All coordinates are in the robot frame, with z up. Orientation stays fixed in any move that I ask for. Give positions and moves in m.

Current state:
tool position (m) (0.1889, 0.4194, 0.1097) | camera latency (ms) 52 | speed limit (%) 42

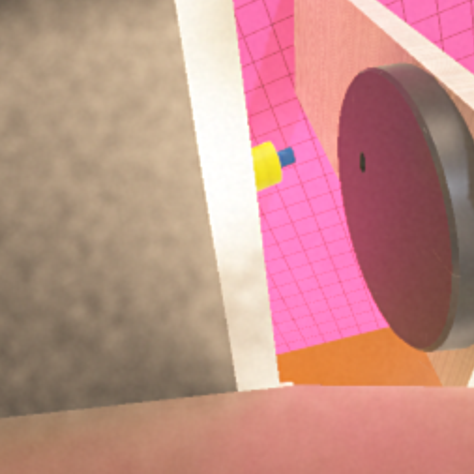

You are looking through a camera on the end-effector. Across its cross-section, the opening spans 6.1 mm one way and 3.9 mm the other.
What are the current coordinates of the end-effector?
(0.1889, 0.4194, 0.1097)

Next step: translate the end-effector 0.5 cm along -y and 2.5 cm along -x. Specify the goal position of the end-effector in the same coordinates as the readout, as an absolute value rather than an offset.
(0.1639, 0.4144, 0.1097)
